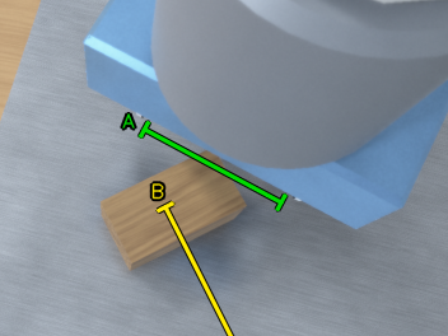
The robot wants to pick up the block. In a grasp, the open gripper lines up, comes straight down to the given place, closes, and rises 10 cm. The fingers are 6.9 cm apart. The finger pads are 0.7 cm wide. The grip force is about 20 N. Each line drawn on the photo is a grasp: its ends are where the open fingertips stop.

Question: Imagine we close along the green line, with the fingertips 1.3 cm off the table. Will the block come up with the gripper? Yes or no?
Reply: No
